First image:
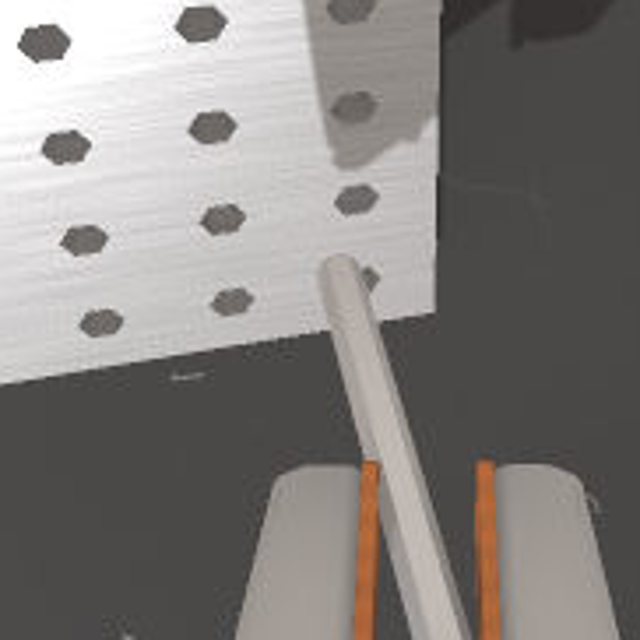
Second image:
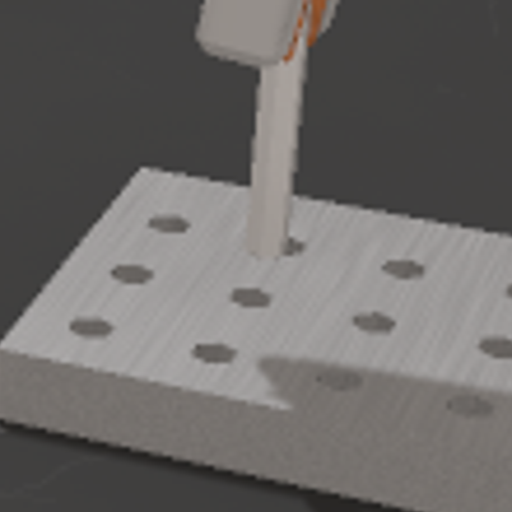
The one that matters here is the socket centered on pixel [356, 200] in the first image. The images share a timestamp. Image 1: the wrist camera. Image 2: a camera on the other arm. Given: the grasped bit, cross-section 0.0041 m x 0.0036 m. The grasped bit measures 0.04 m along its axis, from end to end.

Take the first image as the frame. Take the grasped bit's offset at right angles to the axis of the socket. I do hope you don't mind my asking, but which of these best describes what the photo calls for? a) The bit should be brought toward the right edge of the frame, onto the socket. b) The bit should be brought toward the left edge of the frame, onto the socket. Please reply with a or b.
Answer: a
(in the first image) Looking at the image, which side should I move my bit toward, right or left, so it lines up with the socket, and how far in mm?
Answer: Right, 3 mm
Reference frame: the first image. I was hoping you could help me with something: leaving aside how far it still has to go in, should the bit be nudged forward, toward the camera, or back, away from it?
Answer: back
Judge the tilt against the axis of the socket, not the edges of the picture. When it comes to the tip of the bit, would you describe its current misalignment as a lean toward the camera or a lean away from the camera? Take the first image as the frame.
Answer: Toward
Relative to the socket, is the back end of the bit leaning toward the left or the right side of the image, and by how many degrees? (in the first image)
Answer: Toward the right side, 4.4 degrees
